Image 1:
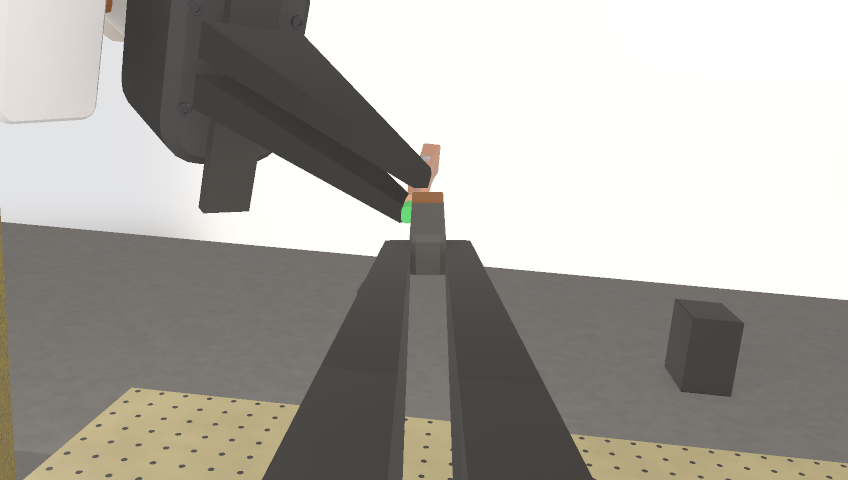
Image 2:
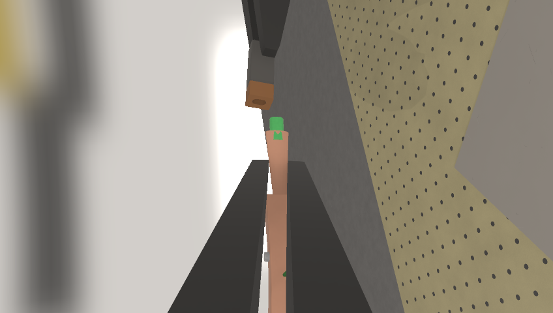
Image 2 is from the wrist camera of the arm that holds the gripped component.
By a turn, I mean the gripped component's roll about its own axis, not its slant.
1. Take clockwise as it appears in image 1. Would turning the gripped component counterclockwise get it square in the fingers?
no
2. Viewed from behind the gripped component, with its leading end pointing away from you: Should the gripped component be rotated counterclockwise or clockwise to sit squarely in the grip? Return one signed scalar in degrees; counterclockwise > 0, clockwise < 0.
9.7
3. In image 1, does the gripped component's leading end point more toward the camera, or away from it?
toward
